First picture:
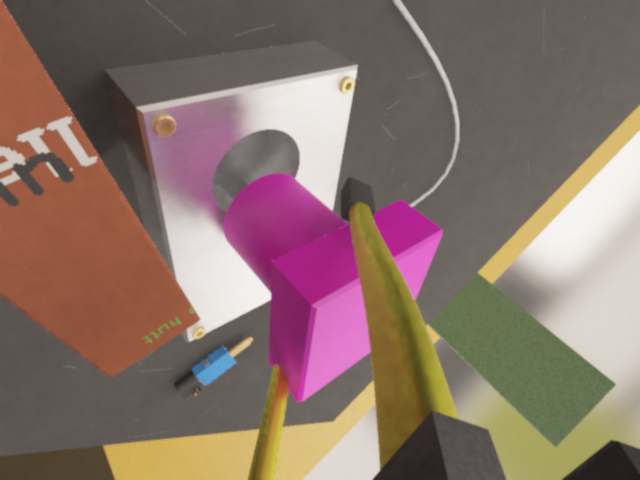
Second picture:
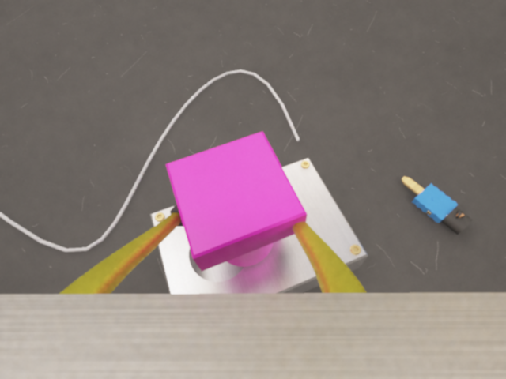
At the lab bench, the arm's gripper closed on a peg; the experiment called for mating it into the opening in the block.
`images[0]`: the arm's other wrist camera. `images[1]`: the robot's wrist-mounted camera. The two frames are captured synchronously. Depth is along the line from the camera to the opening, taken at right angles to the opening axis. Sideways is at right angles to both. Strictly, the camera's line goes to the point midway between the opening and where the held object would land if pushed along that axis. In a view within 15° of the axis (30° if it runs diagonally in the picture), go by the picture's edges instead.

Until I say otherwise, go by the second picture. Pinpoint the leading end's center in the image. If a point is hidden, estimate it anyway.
(244, 238)
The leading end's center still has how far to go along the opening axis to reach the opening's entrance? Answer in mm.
1.5 mm
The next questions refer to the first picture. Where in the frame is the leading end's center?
(263, 211)
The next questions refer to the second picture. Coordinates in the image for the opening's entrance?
(218, 251)
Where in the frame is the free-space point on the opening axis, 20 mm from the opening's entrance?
(213, 238)
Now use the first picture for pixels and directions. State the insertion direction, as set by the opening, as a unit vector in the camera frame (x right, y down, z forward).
[-0.61, -0.59, 0.53]
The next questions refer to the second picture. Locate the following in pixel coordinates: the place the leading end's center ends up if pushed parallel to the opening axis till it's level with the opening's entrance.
(244, 238)
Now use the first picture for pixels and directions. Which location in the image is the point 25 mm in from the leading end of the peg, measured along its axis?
(303, 252)
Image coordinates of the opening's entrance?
(259, 175)
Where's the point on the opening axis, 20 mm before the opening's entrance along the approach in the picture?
(291, 207)
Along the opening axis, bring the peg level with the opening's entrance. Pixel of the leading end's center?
(261, 209)
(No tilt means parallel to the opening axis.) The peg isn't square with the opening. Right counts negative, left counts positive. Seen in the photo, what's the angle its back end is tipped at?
-2°
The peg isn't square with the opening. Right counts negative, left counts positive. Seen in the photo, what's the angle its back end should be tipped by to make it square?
2°
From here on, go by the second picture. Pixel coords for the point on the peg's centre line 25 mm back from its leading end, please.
(239, 219)
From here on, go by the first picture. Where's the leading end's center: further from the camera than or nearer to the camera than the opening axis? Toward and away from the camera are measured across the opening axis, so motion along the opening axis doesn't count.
further
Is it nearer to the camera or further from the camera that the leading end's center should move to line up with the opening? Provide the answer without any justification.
nearer
